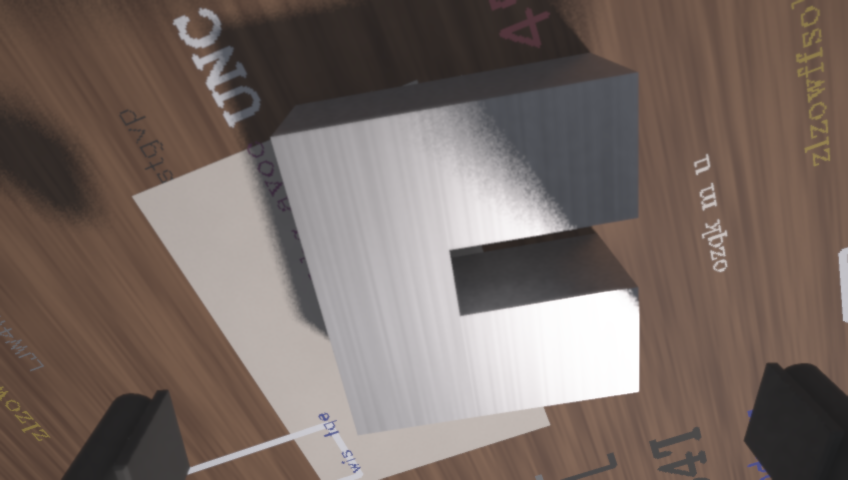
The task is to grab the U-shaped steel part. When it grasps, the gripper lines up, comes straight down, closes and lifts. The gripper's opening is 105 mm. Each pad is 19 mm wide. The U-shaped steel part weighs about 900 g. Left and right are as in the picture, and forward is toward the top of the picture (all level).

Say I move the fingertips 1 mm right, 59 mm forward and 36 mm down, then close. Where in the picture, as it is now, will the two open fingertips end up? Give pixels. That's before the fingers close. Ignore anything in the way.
(195, 58) and (729, 43)

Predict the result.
It slips out as the fingers close.
